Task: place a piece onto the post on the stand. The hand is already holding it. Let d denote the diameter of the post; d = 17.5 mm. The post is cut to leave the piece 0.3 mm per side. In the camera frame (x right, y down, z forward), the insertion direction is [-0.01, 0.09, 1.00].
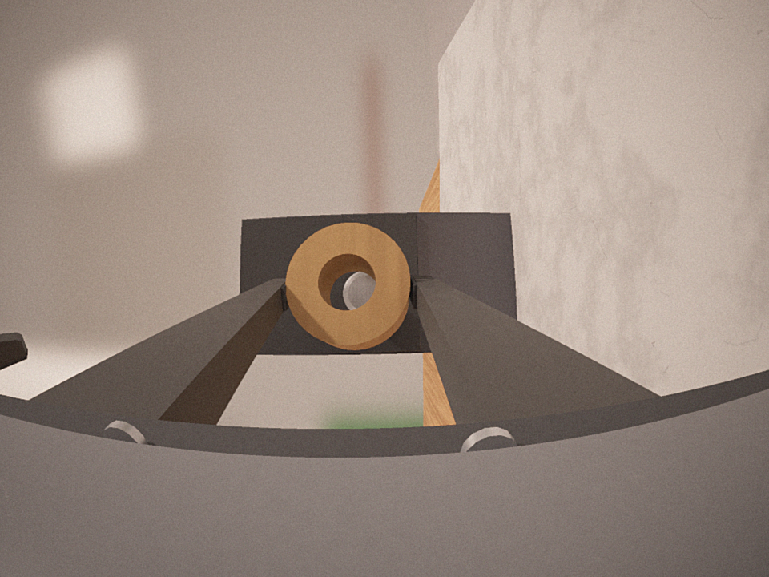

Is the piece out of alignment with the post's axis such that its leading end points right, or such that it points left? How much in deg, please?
Right, 3°
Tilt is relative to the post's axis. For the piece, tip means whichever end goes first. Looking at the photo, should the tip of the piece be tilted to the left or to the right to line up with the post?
To the left.
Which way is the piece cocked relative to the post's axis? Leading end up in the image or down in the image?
Down
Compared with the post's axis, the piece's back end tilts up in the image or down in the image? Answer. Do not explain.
Up
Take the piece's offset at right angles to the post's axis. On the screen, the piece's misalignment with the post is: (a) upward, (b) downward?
(b) downward
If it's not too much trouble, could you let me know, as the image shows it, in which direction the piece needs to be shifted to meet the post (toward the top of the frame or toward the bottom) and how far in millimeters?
Toward the top of the frame, 1.3 mm
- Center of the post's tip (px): (366, 293)
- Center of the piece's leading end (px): (354, 295)
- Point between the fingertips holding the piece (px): (350, 286)
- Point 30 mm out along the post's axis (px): (361, 284)
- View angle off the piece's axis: 14°
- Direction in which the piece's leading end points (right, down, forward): [0.04, 0.22, 0.97]
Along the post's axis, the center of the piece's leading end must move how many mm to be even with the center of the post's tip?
Hard to tell from nearly end-on: roughly 0 to 11 mm. A side view would settle it.
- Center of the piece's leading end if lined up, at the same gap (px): (365, 291)
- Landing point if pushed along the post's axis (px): (355, 296)
